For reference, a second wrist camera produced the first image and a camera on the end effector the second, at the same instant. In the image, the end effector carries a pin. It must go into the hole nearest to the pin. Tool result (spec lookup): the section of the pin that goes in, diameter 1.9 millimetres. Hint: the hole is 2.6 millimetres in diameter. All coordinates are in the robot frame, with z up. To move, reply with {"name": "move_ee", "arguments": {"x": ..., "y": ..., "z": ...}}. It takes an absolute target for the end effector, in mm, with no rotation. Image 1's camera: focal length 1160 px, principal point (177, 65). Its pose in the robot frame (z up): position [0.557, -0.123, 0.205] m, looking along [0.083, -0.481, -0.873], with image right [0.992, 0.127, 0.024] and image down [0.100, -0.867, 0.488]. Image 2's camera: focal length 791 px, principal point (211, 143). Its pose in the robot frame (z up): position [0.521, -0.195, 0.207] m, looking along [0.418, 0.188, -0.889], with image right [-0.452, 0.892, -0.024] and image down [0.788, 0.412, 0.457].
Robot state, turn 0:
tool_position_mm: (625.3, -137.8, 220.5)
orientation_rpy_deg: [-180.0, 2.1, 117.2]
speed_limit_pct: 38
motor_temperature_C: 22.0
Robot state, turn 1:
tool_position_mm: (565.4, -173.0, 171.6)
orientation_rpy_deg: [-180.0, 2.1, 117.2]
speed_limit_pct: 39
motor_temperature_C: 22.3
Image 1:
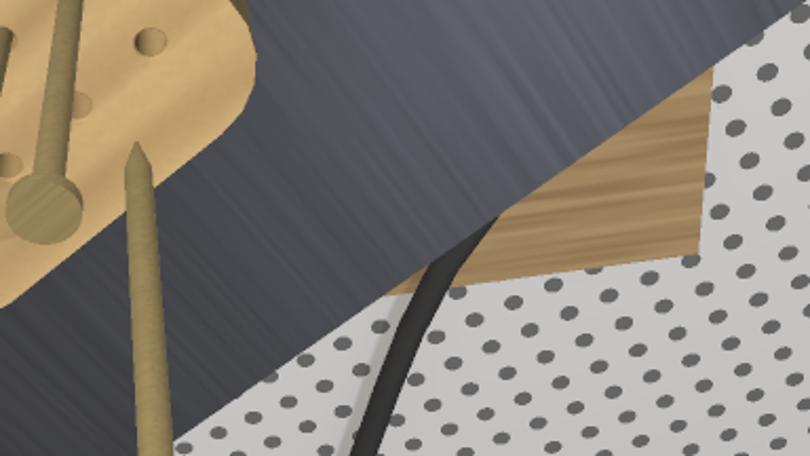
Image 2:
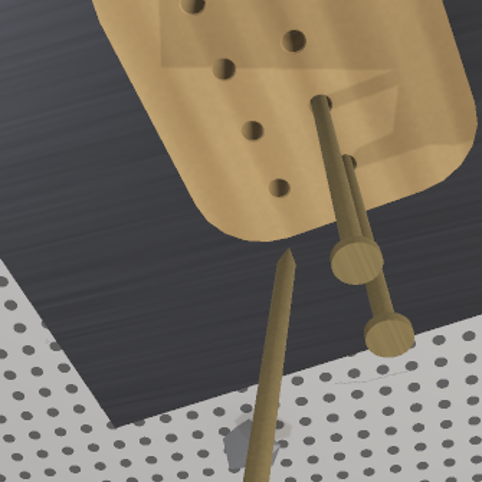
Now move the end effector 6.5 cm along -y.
{"name": "move_ee", "arguments": {"x": 565.4, "y": -238.0, "z": 171.6}}
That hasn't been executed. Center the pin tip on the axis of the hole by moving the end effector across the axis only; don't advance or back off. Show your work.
Now at (565.4, -173.0, 171.6)
Move by (1.0, 0.2, 0.0)
x: 565.4 + 1.0 = 566.4
y: -173.0 + 0.2 = -172.8
z: 171.6 + 0.0 = 171.6
Final answer: {"name": "move_ee", "arguments": {"x": 566.4, "y": -172.8, "z": 171.6}}
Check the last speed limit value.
39%
